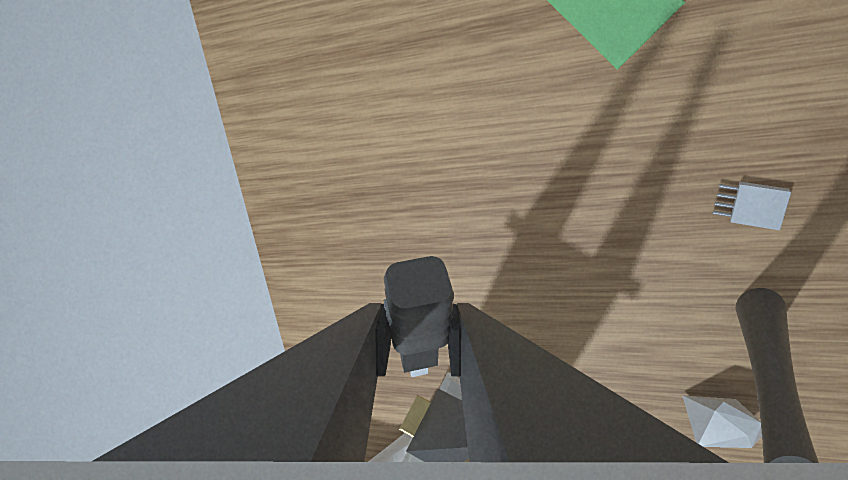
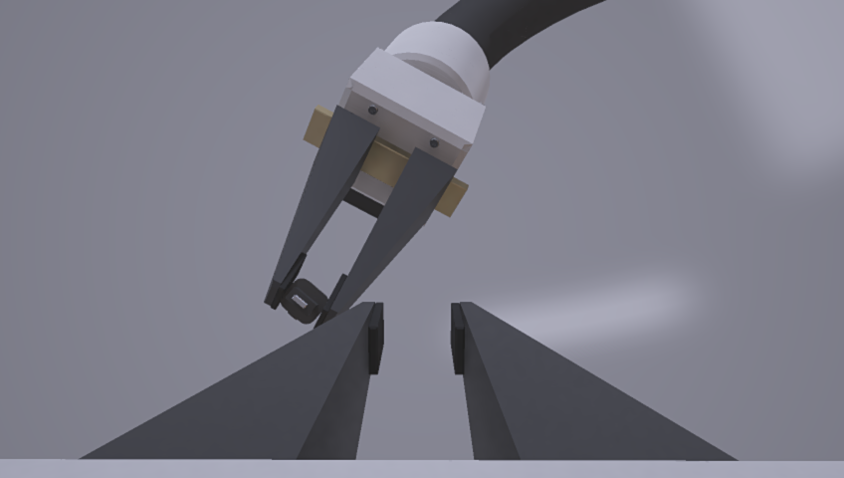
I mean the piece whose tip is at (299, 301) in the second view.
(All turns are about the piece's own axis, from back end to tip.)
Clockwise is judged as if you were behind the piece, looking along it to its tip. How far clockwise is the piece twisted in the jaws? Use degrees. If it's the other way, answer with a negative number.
-13
